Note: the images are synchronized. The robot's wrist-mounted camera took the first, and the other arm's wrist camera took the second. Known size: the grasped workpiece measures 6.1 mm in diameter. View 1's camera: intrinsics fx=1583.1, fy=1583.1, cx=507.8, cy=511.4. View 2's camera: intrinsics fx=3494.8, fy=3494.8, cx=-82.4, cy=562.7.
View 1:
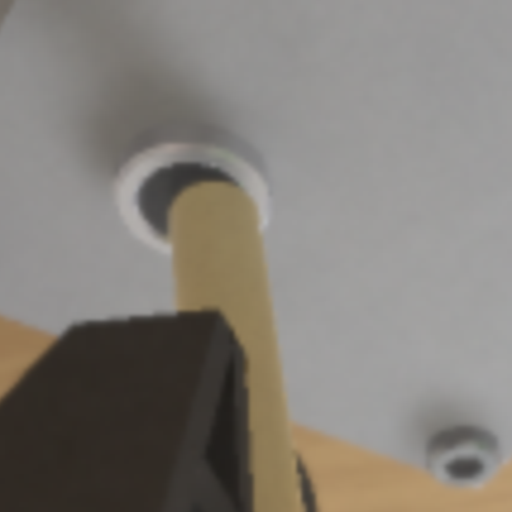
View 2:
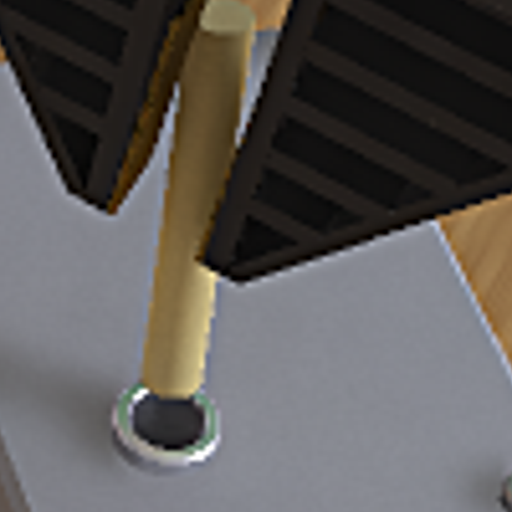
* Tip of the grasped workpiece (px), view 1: [214, 219]
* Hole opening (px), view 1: [192, 206]
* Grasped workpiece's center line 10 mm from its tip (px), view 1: [224, 309]
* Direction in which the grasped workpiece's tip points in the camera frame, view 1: [-0.19, -0.70, 0.69]
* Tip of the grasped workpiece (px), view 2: [170, 378]
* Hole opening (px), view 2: [167, 418]
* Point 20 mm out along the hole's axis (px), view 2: [204, 283]
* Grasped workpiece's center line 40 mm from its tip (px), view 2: [219, 36]
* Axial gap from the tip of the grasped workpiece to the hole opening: 3.1 mm
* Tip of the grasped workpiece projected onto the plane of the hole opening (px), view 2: [165, 398]
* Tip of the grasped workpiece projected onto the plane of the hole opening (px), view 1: [216, 187]

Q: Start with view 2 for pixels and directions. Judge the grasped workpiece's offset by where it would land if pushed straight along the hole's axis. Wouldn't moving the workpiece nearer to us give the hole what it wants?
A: Yes

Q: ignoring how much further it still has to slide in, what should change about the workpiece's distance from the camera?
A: make it closer

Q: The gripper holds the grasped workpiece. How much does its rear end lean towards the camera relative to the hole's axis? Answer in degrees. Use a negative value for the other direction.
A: -9.9

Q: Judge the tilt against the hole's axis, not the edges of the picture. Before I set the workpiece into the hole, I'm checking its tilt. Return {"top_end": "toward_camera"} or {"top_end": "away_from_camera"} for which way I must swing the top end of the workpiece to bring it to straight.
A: {"top_end": "toward_camera"}

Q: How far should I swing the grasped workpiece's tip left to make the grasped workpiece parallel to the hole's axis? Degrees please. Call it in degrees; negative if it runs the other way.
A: 5.7

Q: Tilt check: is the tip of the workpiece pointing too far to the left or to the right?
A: right

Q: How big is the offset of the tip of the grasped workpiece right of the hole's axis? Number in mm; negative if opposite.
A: -0.8

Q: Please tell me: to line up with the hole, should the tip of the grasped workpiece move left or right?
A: Right

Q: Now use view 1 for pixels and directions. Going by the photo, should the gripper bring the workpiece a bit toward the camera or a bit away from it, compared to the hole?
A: A bit away from the camera, 2.0 mm.

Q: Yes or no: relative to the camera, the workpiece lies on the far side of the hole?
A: No

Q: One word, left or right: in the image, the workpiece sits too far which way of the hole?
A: right

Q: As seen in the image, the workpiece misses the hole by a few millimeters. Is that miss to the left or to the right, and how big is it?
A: To the right, 1.6 mm
